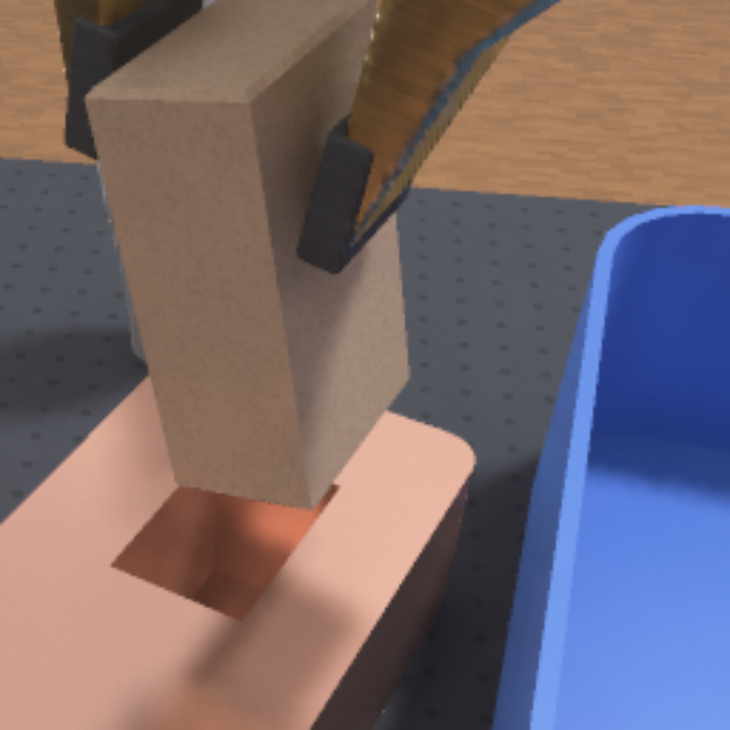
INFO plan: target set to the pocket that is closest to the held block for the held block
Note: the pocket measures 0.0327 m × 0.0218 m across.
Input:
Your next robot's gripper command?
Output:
Swing the held block's back end 12 degrees right and 5 degrees to the near side, pivoting on its lower end. Shift the held block 8.7 mm left and 4.4 mm to the far side. Then push it straight in.
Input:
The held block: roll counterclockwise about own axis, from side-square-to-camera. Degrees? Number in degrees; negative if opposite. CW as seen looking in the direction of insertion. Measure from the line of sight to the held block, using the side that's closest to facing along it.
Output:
-31
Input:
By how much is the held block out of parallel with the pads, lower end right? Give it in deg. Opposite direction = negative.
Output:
22
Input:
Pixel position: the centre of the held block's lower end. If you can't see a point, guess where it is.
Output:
(296, 434)
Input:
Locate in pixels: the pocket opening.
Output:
(229, 524)
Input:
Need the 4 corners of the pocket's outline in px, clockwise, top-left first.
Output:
(218, 440), (341, 486), (242, 622), (109, 565)
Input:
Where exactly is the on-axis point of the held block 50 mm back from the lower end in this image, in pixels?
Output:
(237, 59)
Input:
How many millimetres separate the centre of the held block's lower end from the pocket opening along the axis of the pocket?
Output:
21.7 mm
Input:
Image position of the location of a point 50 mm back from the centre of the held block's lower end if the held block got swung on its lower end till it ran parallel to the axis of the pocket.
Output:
(330, 70)
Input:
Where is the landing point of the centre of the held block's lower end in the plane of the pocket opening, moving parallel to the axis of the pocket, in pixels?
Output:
(286, 549)
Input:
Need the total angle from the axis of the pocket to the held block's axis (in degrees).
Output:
13 degrees
